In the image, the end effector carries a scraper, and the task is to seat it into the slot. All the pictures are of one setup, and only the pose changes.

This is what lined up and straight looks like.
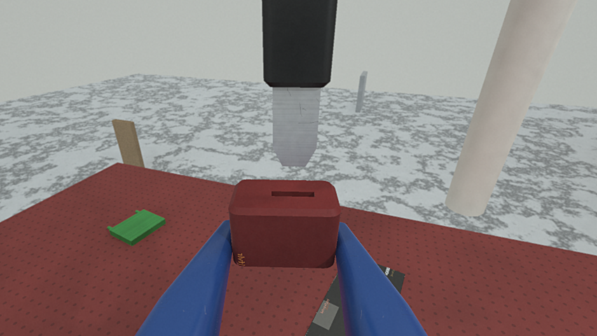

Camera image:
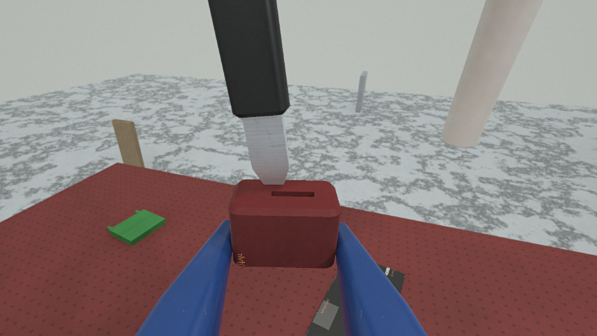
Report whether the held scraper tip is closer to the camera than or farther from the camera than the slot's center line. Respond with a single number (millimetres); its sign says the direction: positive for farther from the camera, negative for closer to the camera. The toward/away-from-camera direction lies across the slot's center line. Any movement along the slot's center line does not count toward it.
6.5

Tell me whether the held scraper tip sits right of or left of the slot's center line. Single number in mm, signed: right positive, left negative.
-8.1

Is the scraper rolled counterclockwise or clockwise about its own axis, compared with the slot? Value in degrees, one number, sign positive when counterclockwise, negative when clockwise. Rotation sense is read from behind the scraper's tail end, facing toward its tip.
-14.4

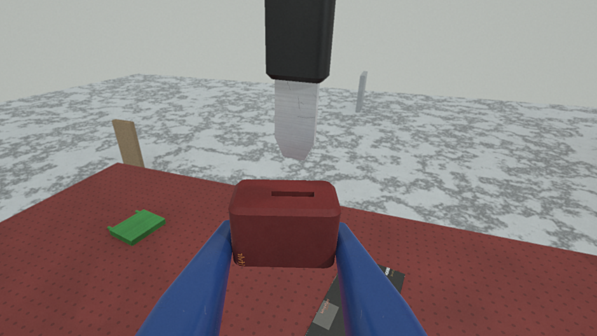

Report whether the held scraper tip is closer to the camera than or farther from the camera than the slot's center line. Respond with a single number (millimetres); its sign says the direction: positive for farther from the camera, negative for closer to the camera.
5.0

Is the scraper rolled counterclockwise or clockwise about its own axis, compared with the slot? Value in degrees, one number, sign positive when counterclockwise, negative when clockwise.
-23.7

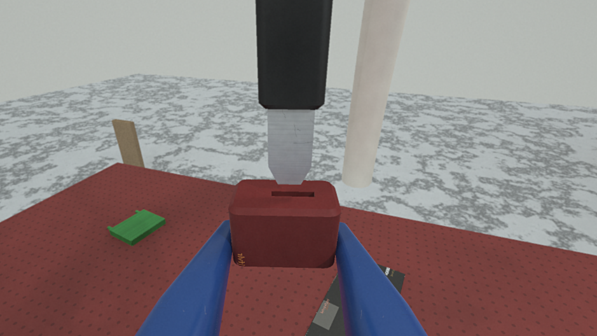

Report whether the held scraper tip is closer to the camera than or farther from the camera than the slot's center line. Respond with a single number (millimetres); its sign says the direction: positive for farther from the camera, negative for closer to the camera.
-2.4

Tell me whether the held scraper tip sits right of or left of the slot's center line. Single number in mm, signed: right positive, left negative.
-1.6

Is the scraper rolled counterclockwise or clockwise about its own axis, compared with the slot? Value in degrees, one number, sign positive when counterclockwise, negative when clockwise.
-0.5

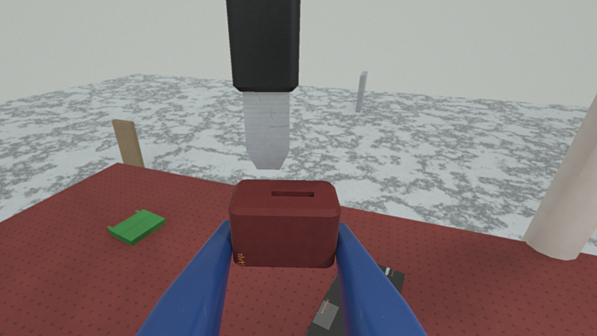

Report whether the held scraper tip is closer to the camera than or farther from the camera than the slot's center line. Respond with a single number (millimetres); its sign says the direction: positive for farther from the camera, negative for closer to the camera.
0.5

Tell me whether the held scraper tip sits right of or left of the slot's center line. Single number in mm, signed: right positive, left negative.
-10.1

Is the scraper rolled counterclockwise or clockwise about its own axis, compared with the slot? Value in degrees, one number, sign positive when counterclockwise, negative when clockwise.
-1.8

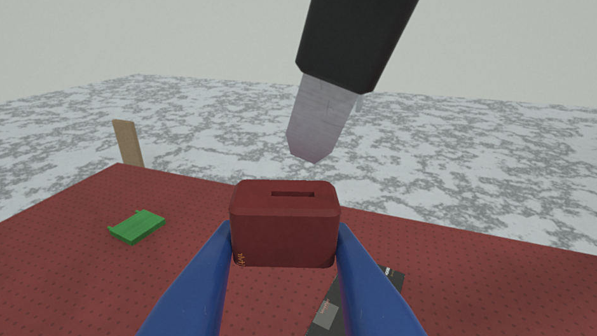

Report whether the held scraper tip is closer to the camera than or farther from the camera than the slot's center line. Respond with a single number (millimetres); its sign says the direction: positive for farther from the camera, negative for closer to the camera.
-9.4

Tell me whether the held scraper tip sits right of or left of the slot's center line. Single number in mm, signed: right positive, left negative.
3.2

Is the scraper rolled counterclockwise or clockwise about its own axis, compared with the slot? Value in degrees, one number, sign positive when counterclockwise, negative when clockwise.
-17.4

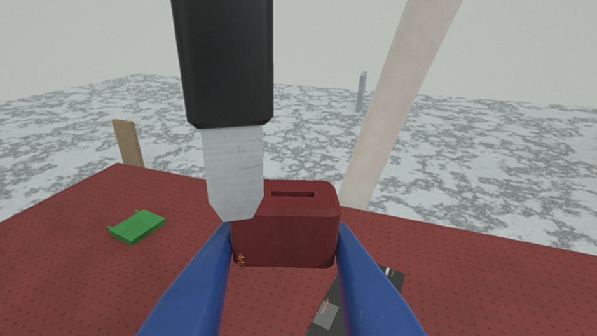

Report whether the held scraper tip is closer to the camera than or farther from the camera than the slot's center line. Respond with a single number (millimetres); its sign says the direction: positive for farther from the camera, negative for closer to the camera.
-27.7

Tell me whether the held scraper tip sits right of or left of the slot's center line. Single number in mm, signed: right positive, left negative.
-19.9

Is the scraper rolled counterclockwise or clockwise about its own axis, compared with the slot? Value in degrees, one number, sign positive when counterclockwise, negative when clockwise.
15.7

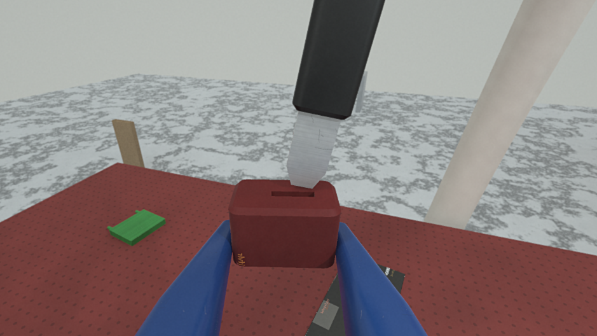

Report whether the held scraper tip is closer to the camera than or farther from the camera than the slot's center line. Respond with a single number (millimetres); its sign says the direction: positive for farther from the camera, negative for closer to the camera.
3.1

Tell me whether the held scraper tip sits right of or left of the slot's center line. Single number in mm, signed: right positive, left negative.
3.5

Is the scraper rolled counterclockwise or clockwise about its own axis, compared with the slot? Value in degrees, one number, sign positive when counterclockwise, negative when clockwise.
0.1
